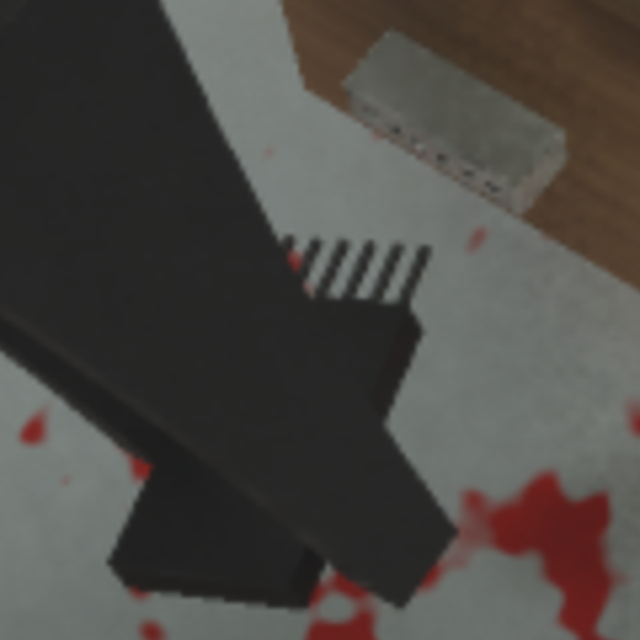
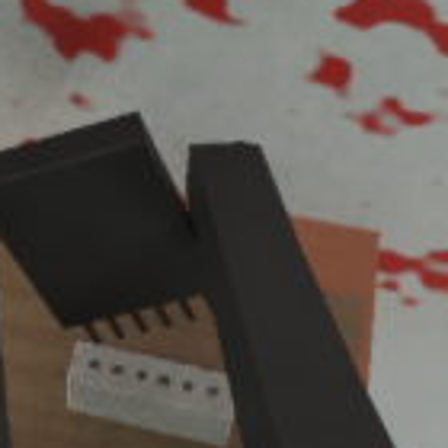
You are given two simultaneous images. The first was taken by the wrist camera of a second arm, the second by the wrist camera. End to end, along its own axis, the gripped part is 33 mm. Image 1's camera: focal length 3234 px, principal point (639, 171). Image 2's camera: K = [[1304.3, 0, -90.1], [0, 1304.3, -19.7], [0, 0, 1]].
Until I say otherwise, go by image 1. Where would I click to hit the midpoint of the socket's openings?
(431, 151)

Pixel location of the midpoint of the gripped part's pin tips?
(358, 242)

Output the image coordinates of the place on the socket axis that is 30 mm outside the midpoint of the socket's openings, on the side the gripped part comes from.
(205, 429)

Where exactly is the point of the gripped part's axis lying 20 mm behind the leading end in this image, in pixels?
(268, 445)

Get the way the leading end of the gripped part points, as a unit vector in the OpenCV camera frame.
[0.30, -0.78, 0.55]

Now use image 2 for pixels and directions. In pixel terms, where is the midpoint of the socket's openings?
(152, 376)

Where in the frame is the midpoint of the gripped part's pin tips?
(156, 327)

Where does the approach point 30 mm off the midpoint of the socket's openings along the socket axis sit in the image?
(166, 212)

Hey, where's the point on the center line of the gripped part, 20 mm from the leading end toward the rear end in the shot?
(97, 227)

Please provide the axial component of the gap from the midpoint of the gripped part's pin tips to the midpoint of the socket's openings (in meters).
0.0101

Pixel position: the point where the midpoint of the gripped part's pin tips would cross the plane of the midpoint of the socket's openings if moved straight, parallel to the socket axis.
(152, 376)

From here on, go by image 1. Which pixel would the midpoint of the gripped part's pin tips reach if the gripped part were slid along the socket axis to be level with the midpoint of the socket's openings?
(431, 151)

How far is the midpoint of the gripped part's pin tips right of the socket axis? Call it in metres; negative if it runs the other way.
0.0000

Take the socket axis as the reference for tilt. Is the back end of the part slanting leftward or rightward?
It slants rightward.

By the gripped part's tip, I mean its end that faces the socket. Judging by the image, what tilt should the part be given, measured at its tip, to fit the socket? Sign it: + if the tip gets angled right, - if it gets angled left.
13°

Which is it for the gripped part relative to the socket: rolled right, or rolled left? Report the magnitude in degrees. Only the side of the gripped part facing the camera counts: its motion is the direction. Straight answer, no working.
19° left

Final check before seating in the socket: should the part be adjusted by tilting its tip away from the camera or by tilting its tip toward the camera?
It should be adjusted by tilting its tip 14° toward the camera.

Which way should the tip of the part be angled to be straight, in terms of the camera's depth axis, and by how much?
Toward the camera, 14°
